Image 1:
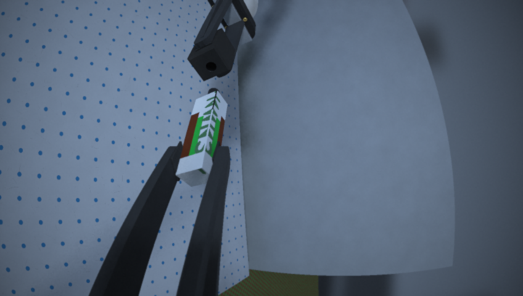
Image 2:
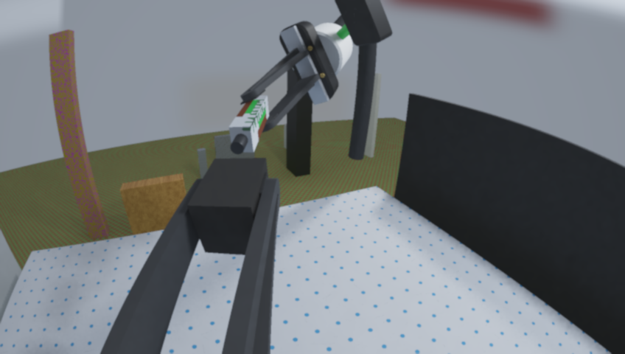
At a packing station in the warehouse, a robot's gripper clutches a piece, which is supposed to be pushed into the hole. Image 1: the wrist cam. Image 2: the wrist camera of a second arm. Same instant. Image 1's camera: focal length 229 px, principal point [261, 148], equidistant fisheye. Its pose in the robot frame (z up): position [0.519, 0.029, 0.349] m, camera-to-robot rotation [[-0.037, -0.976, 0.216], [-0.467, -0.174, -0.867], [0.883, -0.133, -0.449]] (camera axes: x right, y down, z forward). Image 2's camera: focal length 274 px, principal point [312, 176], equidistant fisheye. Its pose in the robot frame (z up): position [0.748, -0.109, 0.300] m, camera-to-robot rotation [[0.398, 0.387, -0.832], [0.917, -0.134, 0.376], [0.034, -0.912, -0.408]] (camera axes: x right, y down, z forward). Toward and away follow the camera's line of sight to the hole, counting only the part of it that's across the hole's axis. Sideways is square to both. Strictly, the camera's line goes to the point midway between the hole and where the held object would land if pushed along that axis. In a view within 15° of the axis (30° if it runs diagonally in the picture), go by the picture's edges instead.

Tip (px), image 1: [213, 92]
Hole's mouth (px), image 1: [211, 66]
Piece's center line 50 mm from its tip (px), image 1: [202, 145]
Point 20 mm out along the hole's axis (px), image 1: [206, 80]
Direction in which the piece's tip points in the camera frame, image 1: [0.00, -0.78, 0.62]
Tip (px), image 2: [236, 148]
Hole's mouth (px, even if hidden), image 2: [239, 178]
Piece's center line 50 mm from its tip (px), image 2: [254, 116]
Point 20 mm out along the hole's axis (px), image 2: [247, 158]
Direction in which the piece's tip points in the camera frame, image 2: [-0.02, 0.57, -0.82]
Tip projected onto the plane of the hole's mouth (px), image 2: [224, 173]
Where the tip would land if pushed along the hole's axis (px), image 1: [219, 72]

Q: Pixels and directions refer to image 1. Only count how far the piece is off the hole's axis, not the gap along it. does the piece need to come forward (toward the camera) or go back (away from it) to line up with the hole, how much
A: forward, 3 mm

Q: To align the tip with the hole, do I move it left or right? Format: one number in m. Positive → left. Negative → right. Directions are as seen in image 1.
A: 0.008
